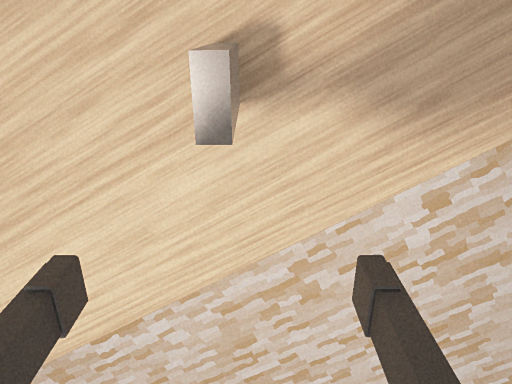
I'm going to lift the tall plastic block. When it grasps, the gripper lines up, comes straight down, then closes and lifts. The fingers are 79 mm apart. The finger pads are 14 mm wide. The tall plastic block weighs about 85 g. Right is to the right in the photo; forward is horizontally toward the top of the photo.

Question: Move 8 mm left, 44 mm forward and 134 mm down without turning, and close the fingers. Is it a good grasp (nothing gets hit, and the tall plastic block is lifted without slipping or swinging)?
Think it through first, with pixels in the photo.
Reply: Open fingertips: (153, 73) and (290, 73)
Their height above the table: 71 mm
Way in: clear.
The fingers overlap it by 41 mm from their tips.
Width at the pads: 18 mm
Once gripped, the pads press on it head-on.
Weight: about 85 g
Center of mass: (220, 84), 8 mm horizontally from the middle of where it's gripped
The pads can hold that.
Answer: Yes
